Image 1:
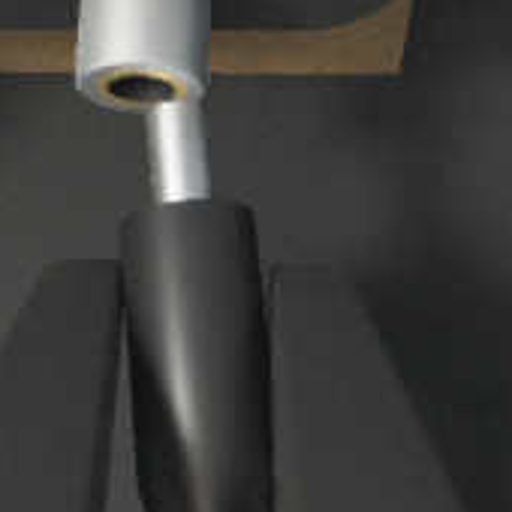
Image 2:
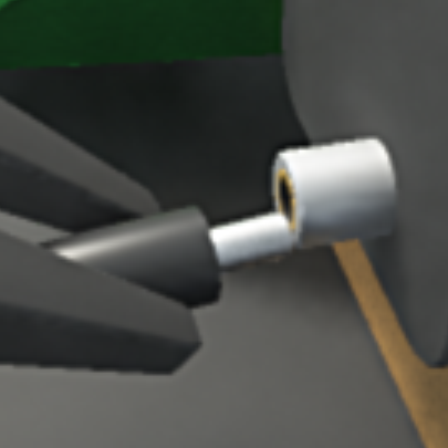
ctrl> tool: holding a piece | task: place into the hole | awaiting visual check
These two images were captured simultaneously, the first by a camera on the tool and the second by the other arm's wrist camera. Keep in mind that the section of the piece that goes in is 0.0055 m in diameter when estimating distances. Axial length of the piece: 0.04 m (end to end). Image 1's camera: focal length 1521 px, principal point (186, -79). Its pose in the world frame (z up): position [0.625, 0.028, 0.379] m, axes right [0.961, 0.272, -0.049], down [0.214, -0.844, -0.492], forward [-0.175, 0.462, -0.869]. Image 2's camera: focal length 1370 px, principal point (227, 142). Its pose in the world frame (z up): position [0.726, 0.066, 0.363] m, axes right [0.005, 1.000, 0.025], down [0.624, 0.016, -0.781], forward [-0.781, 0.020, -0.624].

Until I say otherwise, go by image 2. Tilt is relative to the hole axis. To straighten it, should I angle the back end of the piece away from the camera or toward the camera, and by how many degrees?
Away from the camera, 5.0 degrees

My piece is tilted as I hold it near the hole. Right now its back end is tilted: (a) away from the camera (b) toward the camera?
b
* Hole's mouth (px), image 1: (141, 88)
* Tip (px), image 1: (175, 104)
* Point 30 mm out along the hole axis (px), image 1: (125, 440)
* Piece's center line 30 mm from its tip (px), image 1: (208, 450)
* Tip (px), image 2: (288, 233)
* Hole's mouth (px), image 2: (286, 201)
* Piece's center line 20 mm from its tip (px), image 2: (131, 272)
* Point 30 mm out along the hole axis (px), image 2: (39, 238)
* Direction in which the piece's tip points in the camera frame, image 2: [0.93, -0.21, 0.30]
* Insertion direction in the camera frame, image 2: [0.97, -0.14, 0.21]
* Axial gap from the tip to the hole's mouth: 0 mm
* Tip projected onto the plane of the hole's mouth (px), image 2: (291, 233)
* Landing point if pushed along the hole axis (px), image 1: (175, 100)

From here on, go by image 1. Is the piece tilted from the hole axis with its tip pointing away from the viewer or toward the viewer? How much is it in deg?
Away, 0.5°
